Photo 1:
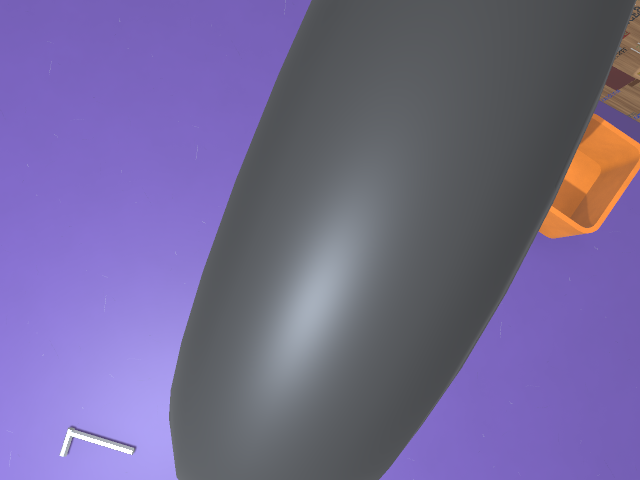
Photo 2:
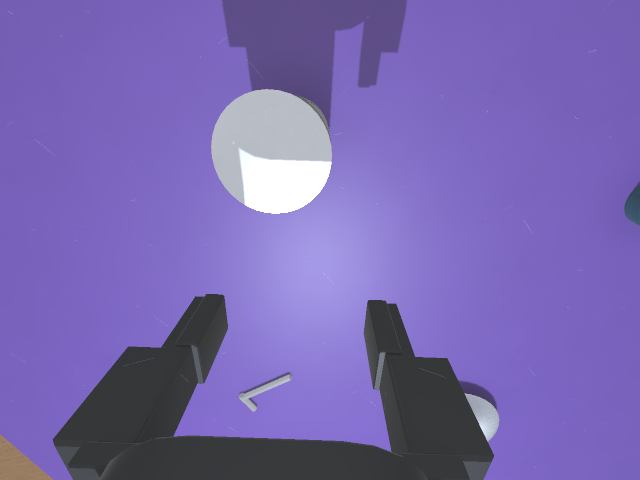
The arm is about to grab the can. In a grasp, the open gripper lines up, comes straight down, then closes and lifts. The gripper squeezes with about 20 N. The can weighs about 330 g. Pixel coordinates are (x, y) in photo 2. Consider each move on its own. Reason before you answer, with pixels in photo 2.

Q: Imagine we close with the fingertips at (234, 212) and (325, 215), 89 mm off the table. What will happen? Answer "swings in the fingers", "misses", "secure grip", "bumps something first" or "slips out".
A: Way in: clear.
Between the pads: nothing. They close 4 mm to the side of it.
Answer: misses

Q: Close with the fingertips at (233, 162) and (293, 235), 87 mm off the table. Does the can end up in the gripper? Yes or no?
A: Way in: a finger hits the can at (227, 161).
Answer: No
